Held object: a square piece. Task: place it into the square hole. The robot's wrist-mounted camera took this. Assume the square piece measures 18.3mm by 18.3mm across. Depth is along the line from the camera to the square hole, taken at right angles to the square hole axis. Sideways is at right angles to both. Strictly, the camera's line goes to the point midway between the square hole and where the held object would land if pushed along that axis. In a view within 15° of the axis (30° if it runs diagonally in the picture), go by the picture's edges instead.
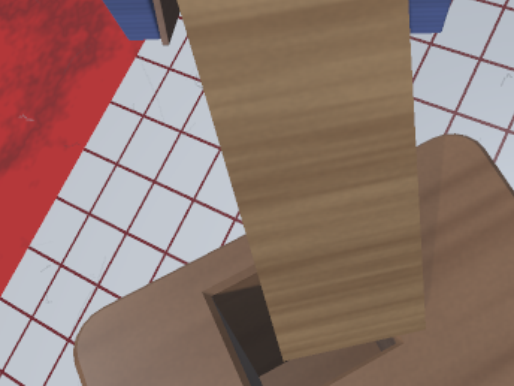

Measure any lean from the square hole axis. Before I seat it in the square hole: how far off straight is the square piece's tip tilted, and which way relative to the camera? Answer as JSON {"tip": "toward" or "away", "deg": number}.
{"tip": "toward", "deg": 2}

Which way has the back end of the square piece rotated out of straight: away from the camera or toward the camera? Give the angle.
Away from the camera, 2°

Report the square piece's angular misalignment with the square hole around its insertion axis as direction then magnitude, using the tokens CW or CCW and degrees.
CW 16

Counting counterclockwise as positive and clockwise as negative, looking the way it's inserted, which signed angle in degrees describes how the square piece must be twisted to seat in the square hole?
16°

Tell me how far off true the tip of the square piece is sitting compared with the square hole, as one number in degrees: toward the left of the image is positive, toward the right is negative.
4°

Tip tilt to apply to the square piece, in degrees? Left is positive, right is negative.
-4°

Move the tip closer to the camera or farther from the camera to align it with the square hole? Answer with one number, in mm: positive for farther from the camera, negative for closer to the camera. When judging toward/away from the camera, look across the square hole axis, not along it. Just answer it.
-1

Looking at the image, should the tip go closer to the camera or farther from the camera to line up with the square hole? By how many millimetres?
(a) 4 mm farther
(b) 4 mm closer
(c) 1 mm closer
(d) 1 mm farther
c
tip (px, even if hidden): x=343, y=283
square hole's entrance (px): x=300, y=316
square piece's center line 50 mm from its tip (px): x=301, y=36
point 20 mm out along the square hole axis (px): x=270, y=248
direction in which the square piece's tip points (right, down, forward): [0.01, 0.67, 0.75]
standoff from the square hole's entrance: 1 mm
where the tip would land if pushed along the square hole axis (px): x=345, y=286
